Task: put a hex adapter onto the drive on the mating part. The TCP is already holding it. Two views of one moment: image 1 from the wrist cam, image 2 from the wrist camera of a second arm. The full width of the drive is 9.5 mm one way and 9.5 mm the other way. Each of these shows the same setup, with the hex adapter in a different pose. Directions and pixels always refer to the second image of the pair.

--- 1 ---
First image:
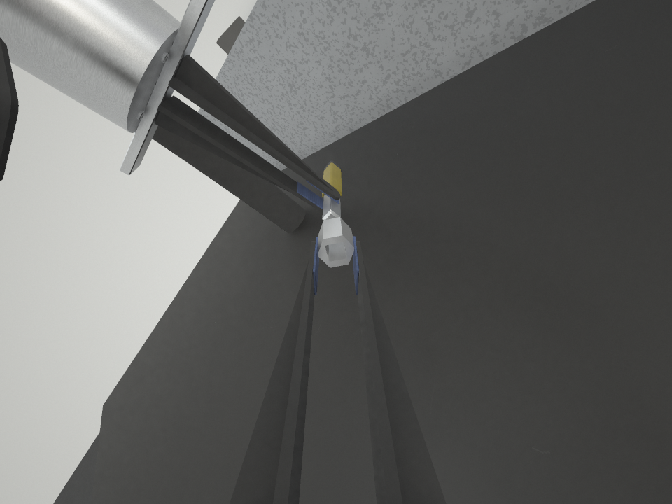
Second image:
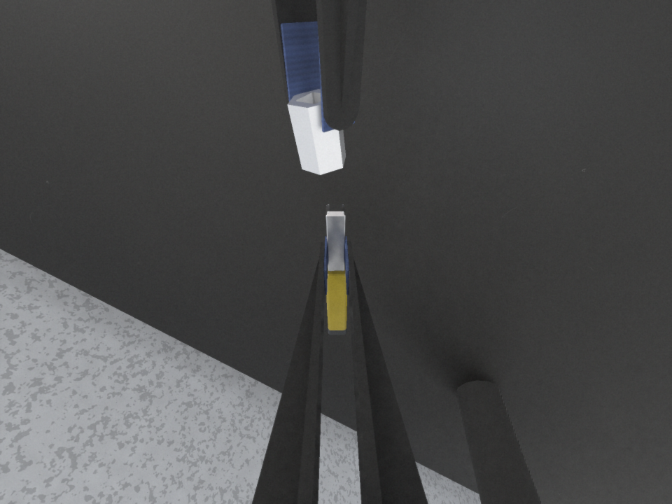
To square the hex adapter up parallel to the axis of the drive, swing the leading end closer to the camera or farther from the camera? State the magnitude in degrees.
closer, 3.0 deg
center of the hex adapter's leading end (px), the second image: (324, 163)
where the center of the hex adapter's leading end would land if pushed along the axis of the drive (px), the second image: (326, 209)

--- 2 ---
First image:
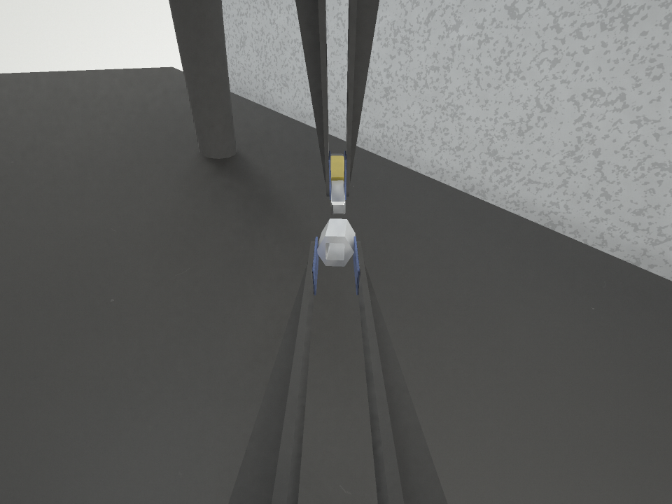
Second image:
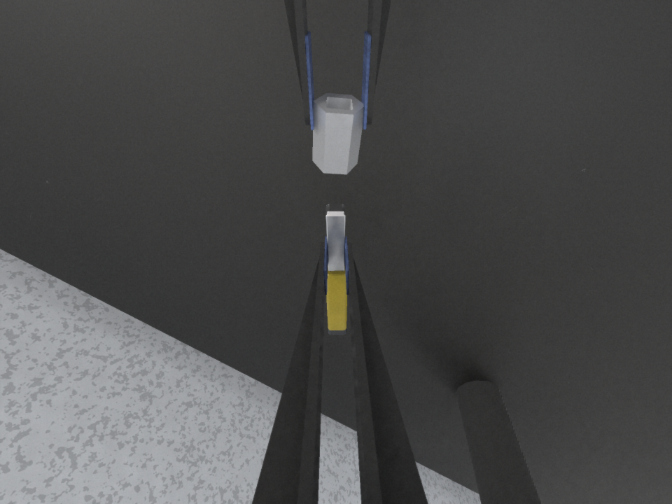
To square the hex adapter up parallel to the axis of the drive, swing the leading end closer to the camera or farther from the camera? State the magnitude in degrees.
closer, 8.0 deg
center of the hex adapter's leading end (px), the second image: (334, 162)
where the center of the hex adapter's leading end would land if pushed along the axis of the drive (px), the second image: (335, 202)

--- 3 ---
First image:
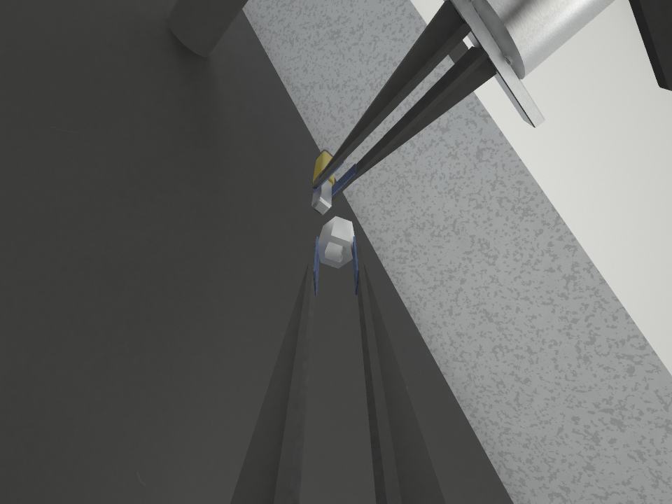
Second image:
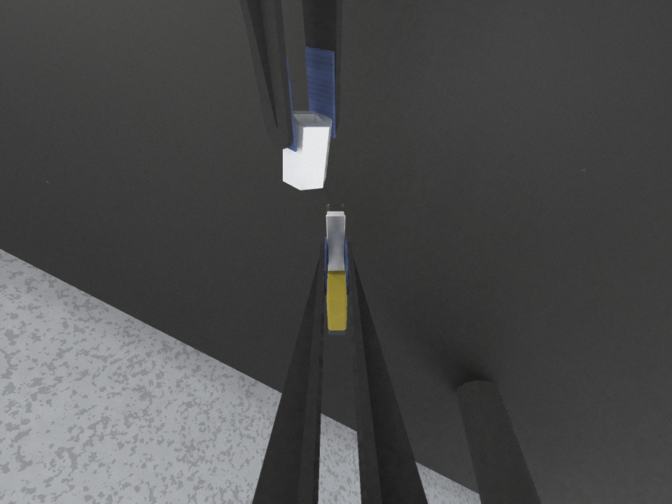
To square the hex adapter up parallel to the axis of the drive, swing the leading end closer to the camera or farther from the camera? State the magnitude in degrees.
closer, 0.9 deg
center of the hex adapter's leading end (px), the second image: (304, 179)
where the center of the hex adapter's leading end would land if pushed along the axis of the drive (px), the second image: (307, 209)
